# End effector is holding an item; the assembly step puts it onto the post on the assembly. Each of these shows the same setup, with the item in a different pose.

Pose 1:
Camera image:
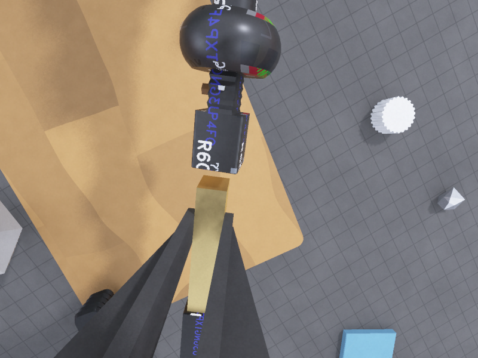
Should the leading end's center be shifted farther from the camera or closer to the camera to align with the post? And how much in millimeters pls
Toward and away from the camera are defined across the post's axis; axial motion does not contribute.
Farther, 1.7 mm

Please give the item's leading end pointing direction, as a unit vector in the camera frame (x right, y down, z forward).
[-0.12, 0.94, 0.31]

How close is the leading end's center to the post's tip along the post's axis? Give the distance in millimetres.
10.3 mm

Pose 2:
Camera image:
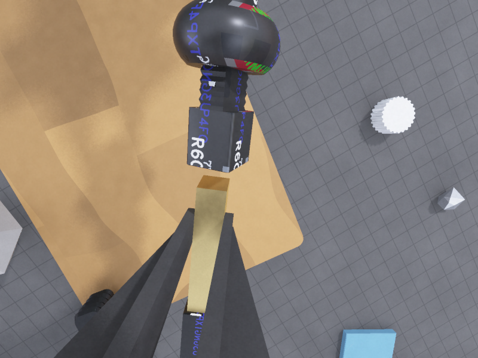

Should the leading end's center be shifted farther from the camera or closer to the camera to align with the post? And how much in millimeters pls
Farther, 3.9 mm

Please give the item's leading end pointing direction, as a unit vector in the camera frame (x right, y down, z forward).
[-0.10, 0.94, 0.31]

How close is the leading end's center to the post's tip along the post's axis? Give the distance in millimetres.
11.5 mm

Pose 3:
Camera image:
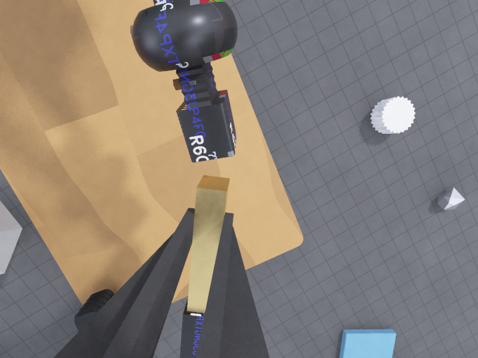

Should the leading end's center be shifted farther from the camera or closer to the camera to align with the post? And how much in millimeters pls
Closer, 7.0 mm

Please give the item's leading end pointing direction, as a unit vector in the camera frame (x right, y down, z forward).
[0.18, 0.85, 0.50]

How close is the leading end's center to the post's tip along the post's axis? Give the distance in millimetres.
15.9 mm

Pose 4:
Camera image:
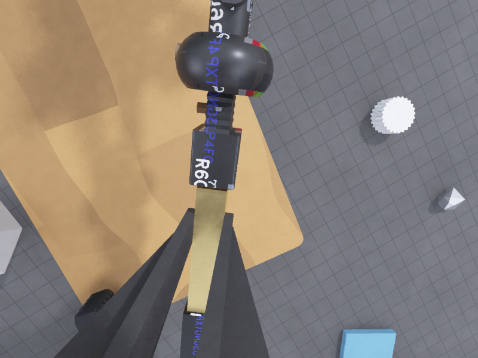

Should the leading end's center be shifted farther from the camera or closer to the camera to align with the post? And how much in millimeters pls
0.0 mm

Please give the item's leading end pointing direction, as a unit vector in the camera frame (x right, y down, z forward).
[-0.12, 0.94, 0.31]

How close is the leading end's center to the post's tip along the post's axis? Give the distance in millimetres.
2.0 mm

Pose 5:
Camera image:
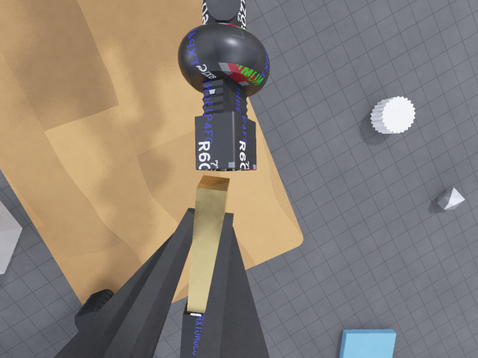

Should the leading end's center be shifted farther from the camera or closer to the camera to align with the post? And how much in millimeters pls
Farther, 0.4 mm

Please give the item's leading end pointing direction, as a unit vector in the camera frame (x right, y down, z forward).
[0.02, 1.00, 0.00]

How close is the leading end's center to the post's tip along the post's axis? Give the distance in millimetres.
7.4 mm

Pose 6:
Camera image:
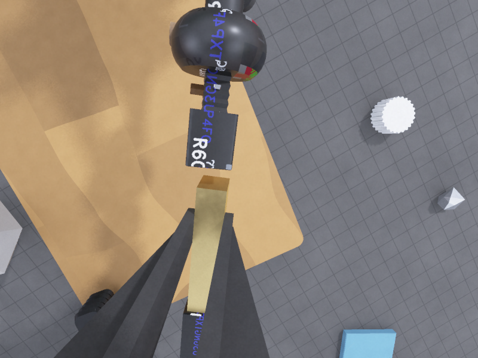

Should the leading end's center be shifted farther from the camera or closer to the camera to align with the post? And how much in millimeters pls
Closer, 0.6 mm

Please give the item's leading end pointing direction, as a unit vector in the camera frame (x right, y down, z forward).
[-0.13, 0.97, 0.23]

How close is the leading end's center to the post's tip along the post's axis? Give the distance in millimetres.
9.6 mm
